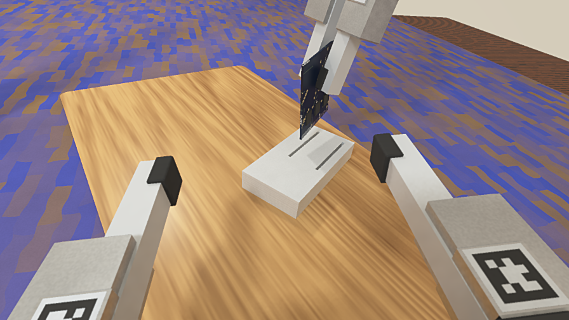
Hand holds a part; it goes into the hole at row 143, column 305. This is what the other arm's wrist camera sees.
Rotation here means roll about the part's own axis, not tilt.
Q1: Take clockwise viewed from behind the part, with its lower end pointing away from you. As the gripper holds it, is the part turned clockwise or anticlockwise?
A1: Anticlockwise

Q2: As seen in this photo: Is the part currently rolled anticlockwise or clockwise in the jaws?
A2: Anticlockwise

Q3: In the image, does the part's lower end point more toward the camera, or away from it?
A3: Away
